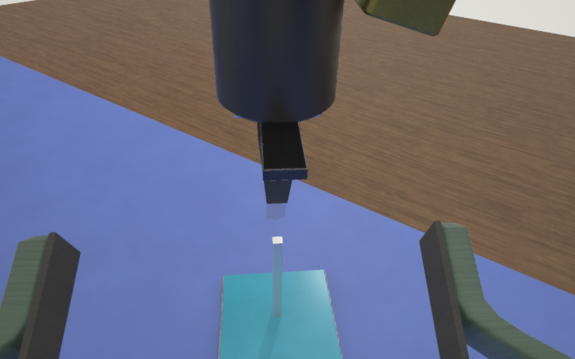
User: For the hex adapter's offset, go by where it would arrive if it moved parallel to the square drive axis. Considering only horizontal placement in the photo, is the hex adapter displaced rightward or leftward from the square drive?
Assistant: It's displaced leftward.
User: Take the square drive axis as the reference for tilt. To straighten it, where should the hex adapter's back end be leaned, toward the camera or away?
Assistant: It should be leaned toward the camera.
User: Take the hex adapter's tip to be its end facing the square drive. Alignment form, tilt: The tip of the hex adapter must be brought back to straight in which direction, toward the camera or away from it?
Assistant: The tip must be brought back 8° away from the camera.
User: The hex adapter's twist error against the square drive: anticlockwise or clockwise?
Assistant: The twist error is clockwise.
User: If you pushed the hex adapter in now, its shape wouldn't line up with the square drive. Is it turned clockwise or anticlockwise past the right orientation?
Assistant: It's turned clockwise past it.
